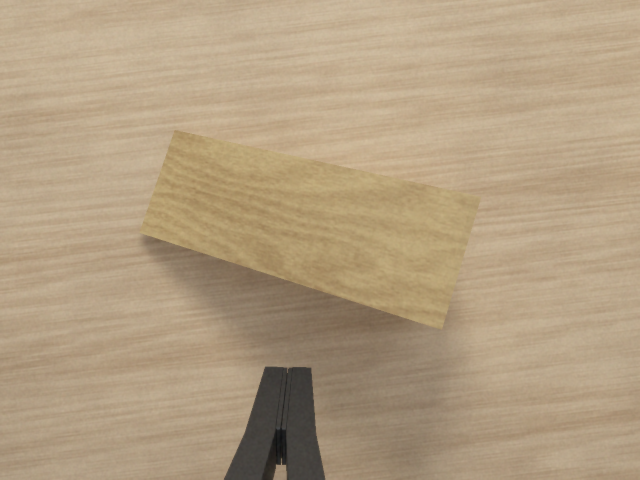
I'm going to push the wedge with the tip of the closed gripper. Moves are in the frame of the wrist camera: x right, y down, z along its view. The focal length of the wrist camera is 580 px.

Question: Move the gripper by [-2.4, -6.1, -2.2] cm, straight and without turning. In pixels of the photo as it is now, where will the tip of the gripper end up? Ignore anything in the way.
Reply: [188, 168]

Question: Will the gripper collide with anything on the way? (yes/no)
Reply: no

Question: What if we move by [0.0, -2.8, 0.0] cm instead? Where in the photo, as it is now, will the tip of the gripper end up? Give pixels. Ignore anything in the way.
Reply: [288, 289]
